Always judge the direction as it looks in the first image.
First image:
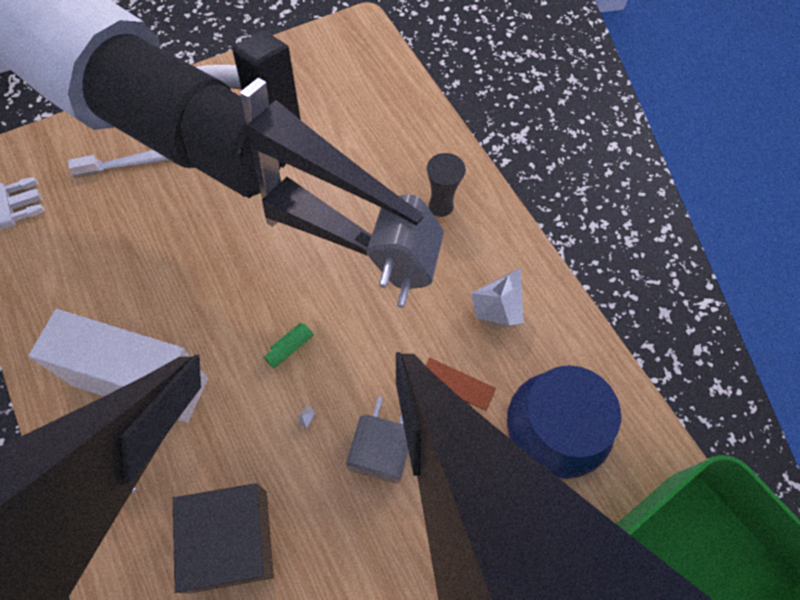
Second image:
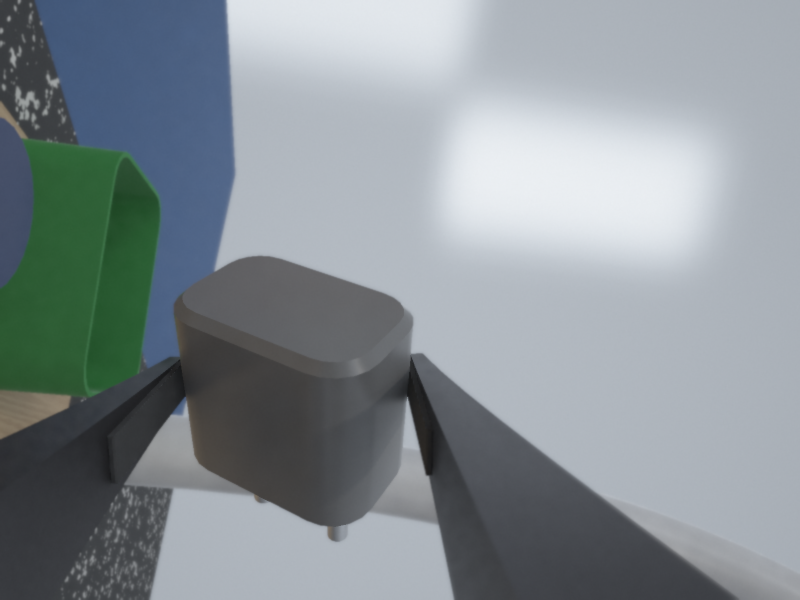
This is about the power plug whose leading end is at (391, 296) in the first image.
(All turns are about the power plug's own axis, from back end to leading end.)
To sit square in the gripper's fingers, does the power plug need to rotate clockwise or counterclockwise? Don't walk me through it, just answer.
clockwise
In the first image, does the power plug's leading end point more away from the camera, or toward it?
toward
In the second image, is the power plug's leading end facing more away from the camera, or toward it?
away
